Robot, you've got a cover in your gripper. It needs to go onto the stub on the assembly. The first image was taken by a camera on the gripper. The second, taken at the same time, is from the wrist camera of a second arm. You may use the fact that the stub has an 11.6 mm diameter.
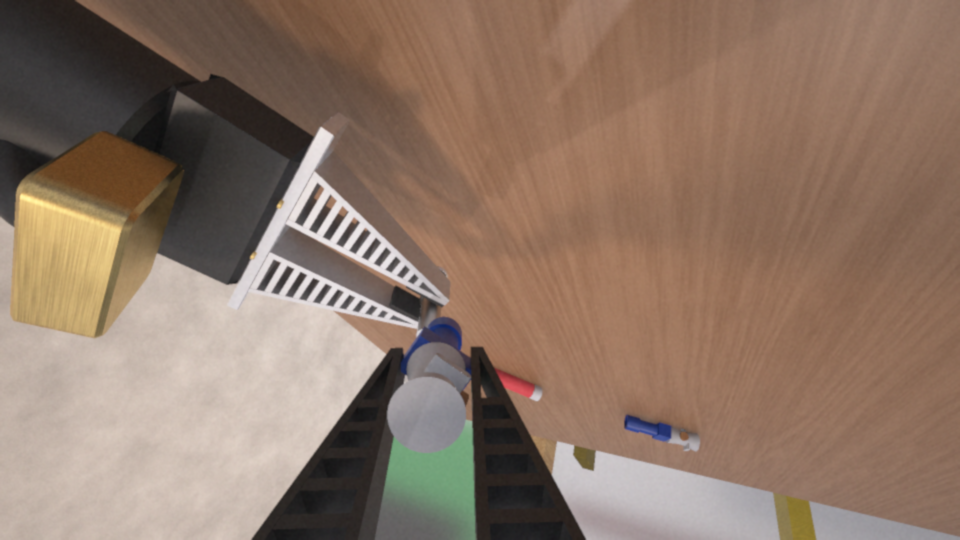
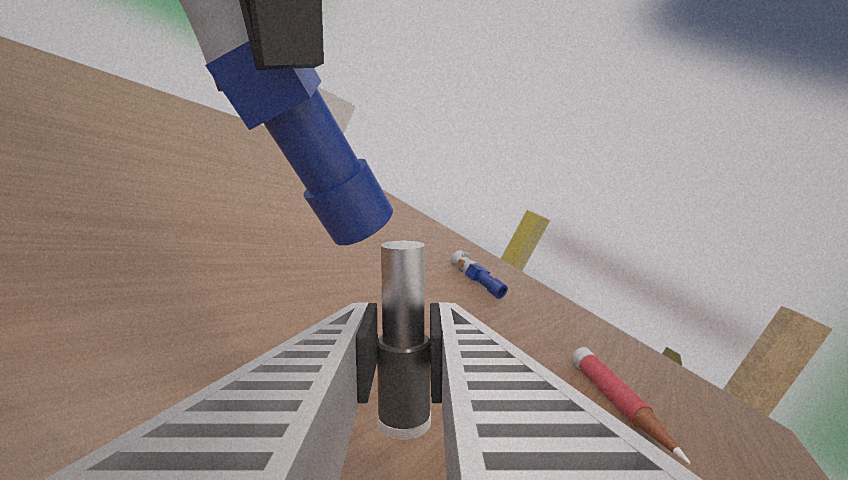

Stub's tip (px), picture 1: (427, 336)
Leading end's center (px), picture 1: (443, 334)
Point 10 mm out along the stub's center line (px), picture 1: (425, 351)
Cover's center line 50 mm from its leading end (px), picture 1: (436, 371)
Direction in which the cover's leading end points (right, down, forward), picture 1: [-0.02, -0.06, 1.00]
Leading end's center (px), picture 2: (363, 225)
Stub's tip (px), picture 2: (402, 244)
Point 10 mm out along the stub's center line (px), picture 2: (402, 206)
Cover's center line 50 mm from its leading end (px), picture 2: (250, 40)
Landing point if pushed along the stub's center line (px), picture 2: (364, 242)
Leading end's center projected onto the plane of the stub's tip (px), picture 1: (444, 327)

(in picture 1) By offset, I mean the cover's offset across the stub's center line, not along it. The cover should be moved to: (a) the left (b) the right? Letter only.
a

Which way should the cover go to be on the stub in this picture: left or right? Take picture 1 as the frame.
left

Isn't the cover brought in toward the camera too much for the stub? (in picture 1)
Yes

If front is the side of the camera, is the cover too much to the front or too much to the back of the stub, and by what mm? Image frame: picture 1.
Too much to the front, 7.4 mm.

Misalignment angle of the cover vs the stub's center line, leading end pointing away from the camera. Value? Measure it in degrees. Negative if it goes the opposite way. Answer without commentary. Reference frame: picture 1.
31.7

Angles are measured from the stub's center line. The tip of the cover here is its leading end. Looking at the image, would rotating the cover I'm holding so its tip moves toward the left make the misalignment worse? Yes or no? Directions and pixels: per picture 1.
No

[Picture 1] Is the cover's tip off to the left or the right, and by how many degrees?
The right, 2.9°

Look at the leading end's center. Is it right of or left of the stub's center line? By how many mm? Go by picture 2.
Left, 10.2 mm

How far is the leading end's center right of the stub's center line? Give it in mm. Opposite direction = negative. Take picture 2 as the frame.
-10.2
